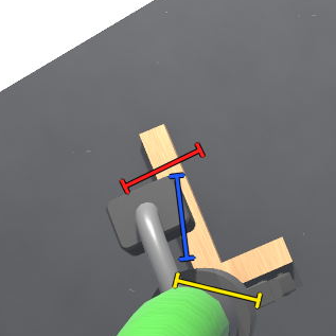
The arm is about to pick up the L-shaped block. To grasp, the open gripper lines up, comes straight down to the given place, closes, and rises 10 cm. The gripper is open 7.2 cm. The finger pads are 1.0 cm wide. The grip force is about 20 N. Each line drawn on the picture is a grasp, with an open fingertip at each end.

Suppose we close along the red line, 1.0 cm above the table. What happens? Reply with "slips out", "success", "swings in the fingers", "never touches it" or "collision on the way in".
success
